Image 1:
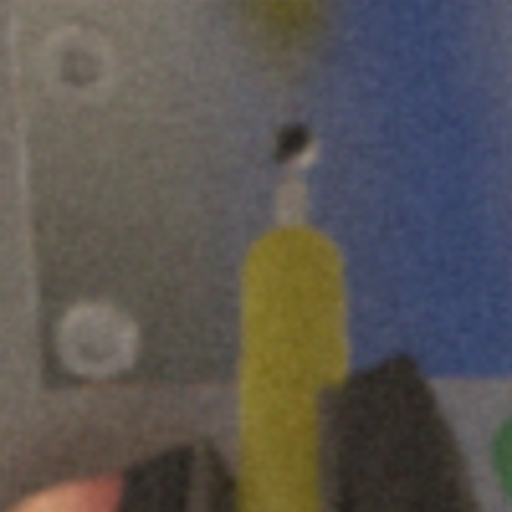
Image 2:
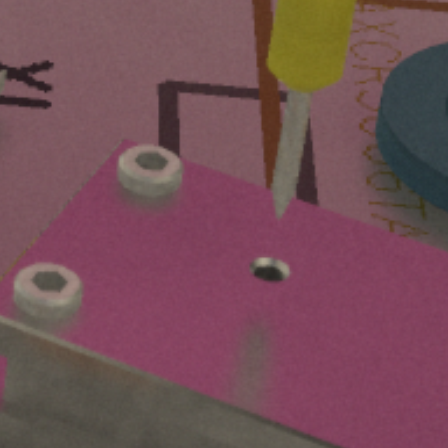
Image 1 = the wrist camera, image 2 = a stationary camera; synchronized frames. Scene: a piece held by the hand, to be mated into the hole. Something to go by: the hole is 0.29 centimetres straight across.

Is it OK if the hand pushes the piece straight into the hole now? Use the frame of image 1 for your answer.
Yes. It's lined up and straight, so push it straight in.

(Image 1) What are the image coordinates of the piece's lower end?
(292, 172)

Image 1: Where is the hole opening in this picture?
(293, 144)

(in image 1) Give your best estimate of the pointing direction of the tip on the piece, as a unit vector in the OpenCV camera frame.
[0.00, -0.47, 0.89]

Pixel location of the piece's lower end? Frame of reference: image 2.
(278, 218)

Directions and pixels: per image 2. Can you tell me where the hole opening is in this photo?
(269, 269)

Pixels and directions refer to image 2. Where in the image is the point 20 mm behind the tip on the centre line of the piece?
(307, 50)

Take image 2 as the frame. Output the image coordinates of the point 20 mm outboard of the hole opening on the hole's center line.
(298, 105)

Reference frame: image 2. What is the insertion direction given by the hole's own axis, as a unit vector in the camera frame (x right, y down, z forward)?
[-0.06, 0.84, 0.53]

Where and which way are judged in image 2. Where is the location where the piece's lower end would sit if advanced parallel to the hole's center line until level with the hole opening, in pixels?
(269, 268)

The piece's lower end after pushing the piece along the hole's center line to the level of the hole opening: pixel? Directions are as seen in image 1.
(292, 142)
